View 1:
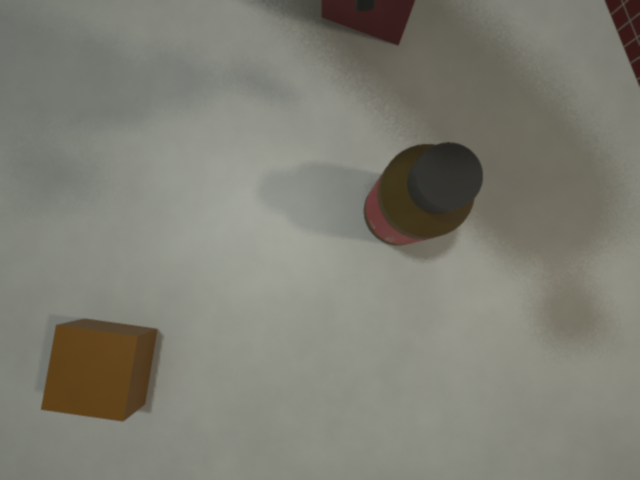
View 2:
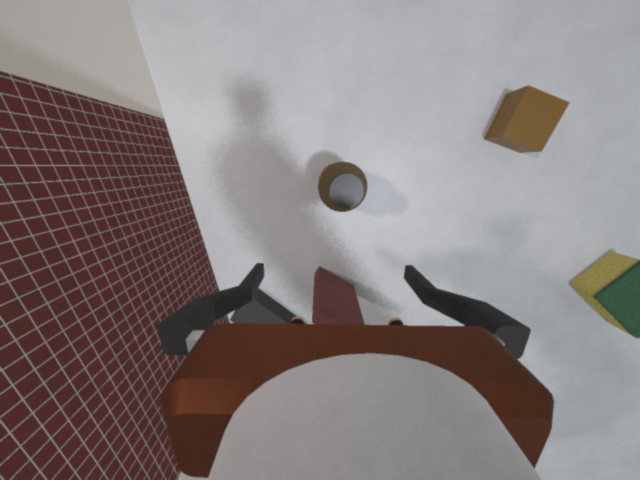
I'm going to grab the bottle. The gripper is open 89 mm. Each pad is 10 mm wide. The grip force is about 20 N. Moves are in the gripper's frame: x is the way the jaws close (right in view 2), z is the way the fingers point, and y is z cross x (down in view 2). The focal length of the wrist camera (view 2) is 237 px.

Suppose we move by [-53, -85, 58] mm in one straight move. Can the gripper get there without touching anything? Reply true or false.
true
